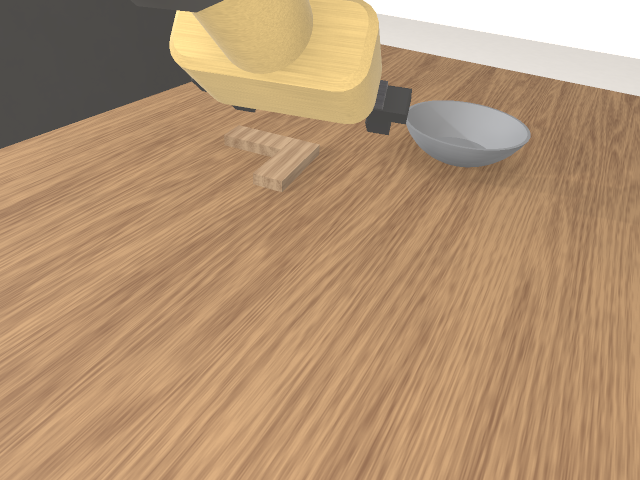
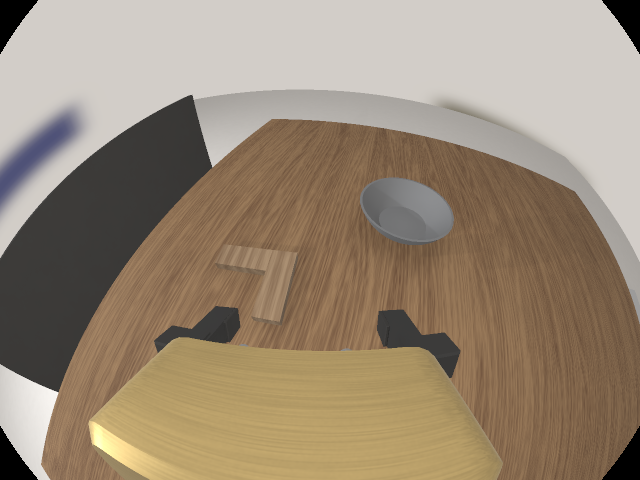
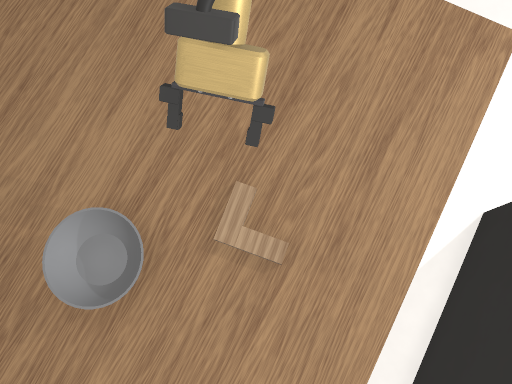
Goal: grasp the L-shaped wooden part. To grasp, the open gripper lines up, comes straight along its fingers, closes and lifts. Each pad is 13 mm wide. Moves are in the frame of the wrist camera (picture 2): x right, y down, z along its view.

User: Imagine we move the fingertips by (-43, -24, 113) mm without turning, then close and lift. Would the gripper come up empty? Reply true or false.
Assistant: true

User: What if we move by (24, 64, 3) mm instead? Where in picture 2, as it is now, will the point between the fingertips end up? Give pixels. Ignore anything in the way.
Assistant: (344, 404)

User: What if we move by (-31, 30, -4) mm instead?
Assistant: (255, 366)

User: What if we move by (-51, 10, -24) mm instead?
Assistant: (206, 348)

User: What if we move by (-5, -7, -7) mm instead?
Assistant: (296, 313)

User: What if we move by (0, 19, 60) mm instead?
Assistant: (311, 317)

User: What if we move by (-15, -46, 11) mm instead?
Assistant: (282, 239)

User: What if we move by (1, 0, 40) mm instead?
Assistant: (311, 302)

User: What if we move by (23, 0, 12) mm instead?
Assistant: (345, 314)
